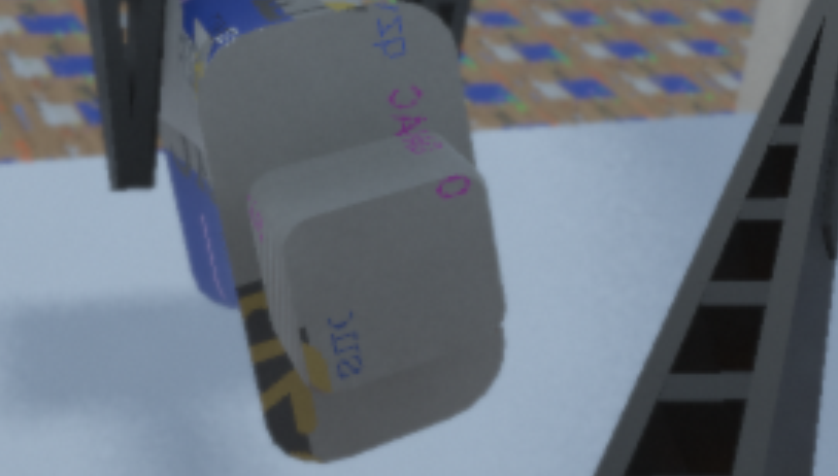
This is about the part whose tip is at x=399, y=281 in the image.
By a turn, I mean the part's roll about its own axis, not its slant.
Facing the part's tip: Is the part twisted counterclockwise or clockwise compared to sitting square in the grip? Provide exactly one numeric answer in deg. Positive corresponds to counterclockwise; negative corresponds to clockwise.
16

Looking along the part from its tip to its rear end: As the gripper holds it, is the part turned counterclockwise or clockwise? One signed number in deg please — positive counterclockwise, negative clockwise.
16

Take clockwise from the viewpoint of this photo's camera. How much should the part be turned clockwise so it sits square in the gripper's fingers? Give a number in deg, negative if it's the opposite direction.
16
